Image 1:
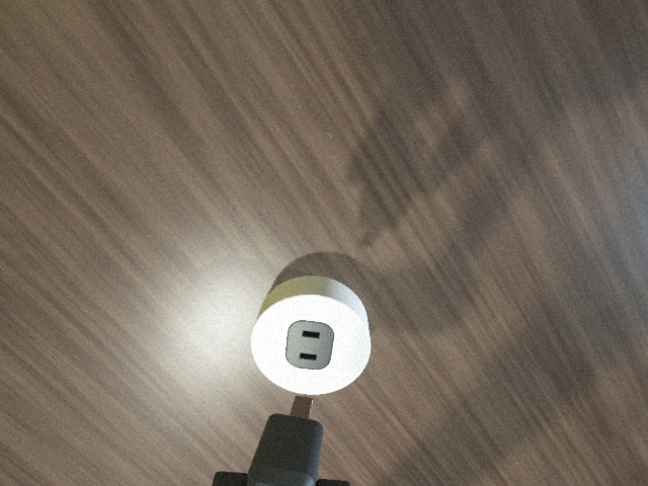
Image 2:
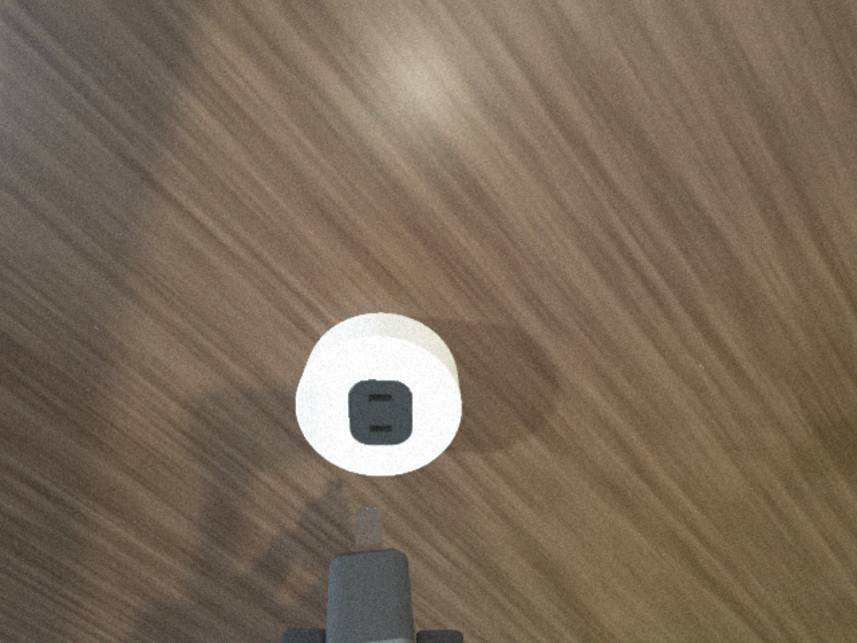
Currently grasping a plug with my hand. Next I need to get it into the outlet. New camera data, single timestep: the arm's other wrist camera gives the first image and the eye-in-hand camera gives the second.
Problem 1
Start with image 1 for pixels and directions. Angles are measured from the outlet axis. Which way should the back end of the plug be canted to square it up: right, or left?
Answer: It should be canted right.
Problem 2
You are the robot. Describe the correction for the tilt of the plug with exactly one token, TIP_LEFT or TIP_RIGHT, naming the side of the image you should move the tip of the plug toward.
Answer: TIP_LEFT
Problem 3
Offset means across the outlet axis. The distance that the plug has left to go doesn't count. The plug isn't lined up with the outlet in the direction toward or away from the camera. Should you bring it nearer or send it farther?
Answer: Farther
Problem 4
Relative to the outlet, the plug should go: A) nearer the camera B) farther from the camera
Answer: B
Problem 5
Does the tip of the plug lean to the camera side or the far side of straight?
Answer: It leans to the far side, by 5°.
